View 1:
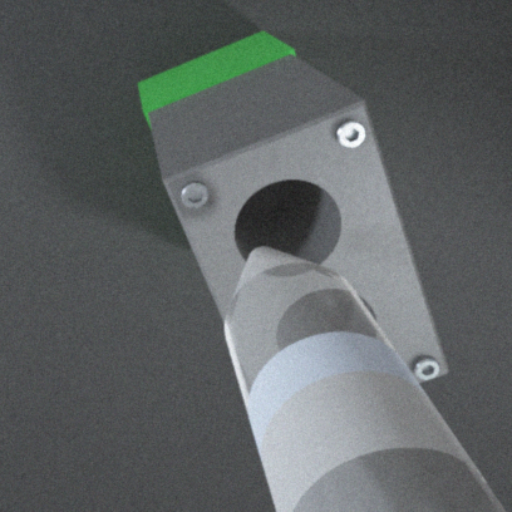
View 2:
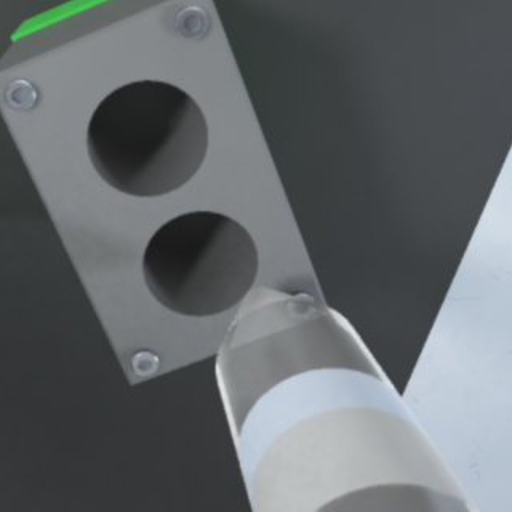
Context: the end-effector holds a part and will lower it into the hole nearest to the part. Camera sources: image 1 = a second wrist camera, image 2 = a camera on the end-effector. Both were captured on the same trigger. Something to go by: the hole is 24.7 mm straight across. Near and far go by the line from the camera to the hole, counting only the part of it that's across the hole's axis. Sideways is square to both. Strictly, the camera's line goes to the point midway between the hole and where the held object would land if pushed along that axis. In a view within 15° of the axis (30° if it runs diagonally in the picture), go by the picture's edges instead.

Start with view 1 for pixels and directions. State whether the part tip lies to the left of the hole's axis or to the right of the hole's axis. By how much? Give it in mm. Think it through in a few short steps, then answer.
Leading end at (262, 259), hole at (287, 229)
Gap along the axis ≈ 14.4 mm
Pushed straight in, it lands at (247, 228)
Its miss has a component of 34.6 px left
Scale that way ≈ 4.4 px/mm
Offset = 34.6 / 4.4 = 7.9 mm
Answer: 7.9 mm left
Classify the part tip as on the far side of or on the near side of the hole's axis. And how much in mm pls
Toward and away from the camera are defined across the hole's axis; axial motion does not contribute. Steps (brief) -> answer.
View 1: leading end at (262, 259), hole at (287, 229)
View 2: leading end at (259, 301), hole at (200, 264)
Let g be the gap along the axis, d the offset away from view 1's camera, and s the offset to the right in view 1
s ≈ -7.9 mm
In view 1 it looks 2.7 mm out along the axis: 0.51 g + 0.86 d + 0.05 s = 2.7
In view 2 it looks 9.8 mm out along the axis: 0.47 g - 0.87 d + 0.17 s = 9.8
Solving: g = 14.5 mm, d = -5.0 mm
Answer: 5.0 mm to the near side
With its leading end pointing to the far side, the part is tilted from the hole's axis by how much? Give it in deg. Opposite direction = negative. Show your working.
If it were straight, the part would be seen about 32° from end-on
It's seen about 33° from end-on
Its rear end leans 33 - 32 = 1° to the far side, so its leading end points to the near side
Answer: -1
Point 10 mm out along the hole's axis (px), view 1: (300, 250)
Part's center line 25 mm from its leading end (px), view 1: (298, 335)
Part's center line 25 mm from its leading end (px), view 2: (295, 379)
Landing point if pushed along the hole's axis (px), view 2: (243, 266)
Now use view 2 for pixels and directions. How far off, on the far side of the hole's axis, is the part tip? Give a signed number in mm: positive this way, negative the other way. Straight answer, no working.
3.8
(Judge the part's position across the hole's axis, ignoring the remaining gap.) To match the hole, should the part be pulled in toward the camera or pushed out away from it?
Pulled in
